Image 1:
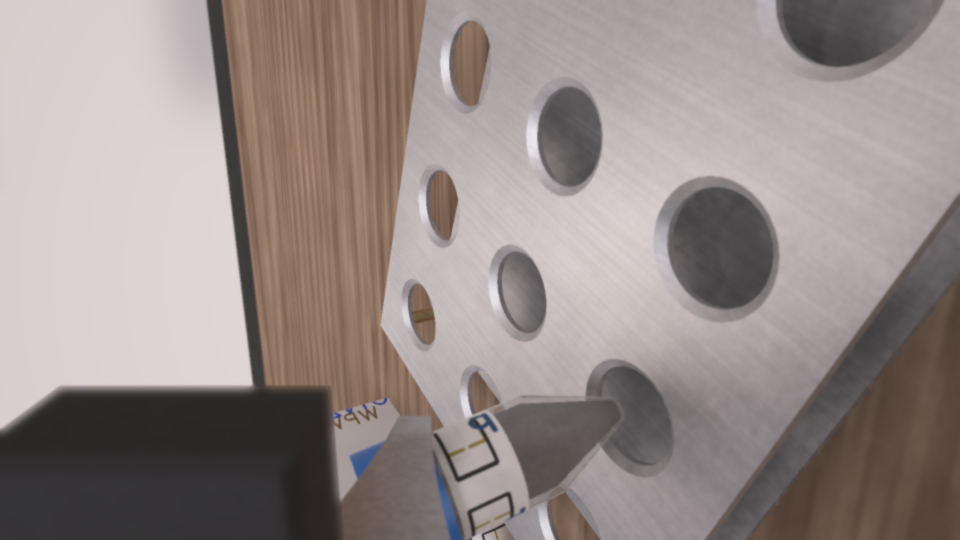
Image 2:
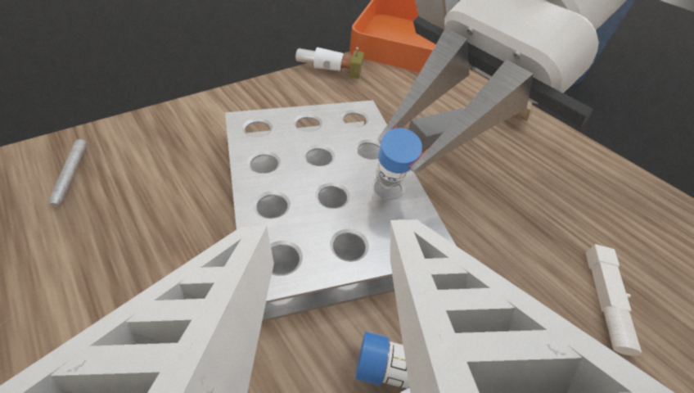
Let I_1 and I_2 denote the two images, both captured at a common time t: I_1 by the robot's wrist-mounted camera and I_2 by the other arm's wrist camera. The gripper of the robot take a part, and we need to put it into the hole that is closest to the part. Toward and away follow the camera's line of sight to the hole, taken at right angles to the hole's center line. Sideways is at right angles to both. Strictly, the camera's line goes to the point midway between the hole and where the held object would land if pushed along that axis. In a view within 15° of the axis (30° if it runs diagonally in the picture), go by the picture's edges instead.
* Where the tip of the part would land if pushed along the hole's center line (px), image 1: (620, 407)
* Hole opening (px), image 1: (626, 417)
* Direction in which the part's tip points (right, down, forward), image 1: [0.91, -0.32, 0.28]
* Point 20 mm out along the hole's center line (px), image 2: (393, 168)
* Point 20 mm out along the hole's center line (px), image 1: (553, 446)
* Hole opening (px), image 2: (388, 186)
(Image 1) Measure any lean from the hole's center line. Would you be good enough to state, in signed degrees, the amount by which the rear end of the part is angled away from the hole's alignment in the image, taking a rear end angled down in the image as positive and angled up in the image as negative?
+3°
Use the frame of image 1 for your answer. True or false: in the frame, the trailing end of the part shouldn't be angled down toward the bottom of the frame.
True
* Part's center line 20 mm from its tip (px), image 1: (536, 445)
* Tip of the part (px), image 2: (385, 185)
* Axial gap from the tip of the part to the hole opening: 0.9 mm
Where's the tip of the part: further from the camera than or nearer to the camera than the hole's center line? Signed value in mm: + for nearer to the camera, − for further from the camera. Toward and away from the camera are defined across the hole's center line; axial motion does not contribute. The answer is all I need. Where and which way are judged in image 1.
-0.3
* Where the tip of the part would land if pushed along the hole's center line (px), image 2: (385, 186)
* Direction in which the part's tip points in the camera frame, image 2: [-0.08, 0.42, 0.90]
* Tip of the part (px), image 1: (617, 408)
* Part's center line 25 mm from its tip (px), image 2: (391, 169)
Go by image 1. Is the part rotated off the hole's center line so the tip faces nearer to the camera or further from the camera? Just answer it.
Nearer
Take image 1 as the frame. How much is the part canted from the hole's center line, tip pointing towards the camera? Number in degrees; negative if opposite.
16
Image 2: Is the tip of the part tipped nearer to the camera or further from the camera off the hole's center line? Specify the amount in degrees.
16° further
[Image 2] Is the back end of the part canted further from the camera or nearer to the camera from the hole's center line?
Nearer
